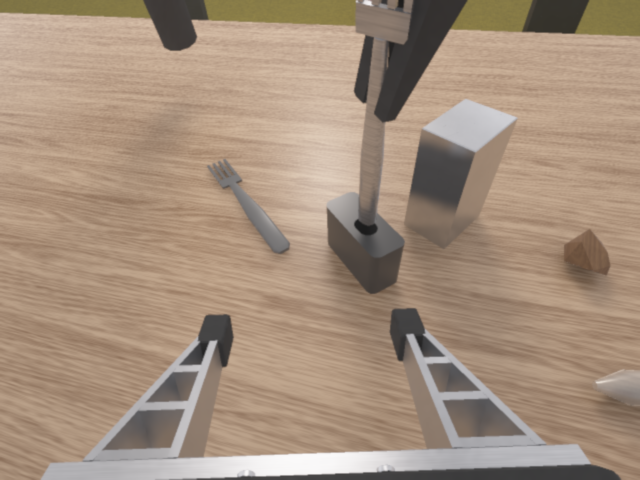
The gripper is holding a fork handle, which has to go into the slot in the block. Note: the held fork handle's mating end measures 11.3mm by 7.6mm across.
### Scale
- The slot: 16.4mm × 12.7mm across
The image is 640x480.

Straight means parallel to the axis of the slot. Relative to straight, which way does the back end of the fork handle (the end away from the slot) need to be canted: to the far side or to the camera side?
Far side
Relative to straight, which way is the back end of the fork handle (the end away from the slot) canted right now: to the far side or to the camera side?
Camera side
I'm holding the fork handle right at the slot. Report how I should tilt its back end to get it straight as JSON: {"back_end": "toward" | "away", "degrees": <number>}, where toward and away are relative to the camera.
{"back_end": "away", "degrees": 13}
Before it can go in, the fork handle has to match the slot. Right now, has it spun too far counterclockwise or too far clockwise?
counterclockwise
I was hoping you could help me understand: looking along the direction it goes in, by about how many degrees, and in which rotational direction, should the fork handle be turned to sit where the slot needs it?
30° clockwise
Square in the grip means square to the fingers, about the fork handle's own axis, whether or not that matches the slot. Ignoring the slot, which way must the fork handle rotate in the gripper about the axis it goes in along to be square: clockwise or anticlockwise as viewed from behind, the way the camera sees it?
clockwise
